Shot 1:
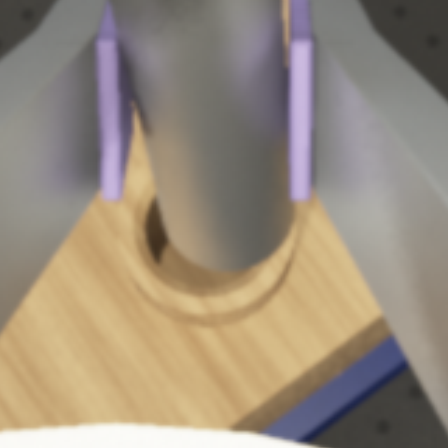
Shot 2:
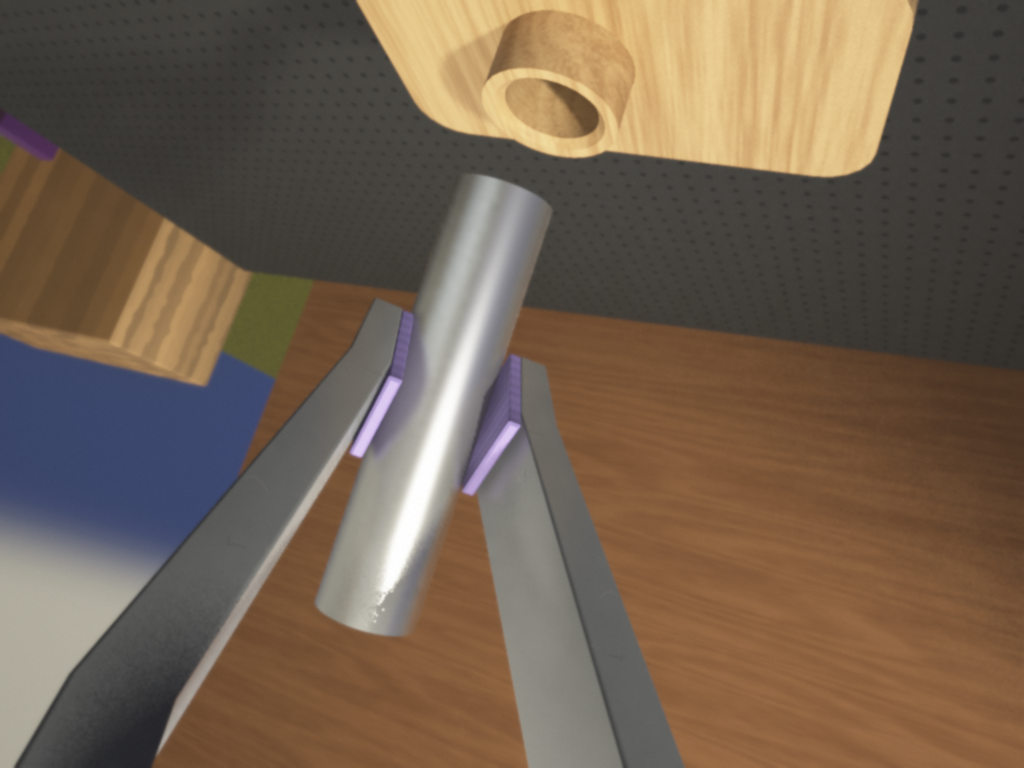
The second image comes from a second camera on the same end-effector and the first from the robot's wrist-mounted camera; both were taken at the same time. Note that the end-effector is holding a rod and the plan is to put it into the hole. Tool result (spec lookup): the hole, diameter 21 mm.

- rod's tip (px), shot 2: (504, 195)
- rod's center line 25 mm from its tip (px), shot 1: (218, 135)
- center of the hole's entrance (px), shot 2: (549, 116)
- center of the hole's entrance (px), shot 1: (206, 224)
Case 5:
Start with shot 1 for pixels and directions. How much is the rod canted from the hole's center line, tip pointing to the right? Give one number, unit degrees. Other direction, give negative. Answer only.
3
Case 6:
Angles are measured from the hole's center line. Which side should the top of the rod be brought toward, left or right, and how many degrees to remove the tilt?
Right, 3°
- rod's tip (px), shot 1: (229, 208)
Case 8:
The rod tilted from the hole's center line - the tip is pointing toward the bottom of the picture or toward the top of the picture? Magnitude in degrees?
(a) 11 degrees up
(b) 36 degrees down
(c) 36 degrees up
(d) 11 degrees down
d
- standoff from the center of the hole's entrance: 22.3 mm
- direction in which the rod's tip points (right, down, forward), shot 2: [0.31, -0.95, 0.03]
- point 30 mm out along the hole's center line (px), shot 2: (507, 241)
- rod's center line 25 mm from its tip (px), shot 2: (465, 312)
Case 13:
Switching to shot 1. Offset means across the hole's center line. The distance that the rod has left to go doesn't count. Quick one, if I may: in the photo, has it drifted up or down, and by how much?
Down, 2.4 mm
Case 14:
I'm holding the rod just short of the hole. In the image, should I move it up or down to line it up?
up
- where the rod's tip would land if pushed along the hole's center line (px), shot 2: (535, 102)
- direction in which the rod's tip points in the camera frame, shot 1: [0.05, 0.51, 0.86]
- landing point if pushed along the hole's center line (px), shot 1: (231, 238)
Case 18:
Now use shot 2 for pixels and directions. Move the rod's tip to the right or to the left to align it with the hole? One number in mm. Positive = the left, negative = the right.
-3.6
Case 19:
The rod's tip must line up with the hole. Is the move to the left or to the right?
right
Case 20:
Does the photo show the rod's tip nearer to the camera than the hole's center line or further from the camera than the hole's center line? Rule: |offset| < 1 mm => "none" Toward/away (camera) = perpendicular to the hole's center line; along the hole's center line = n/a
nearer
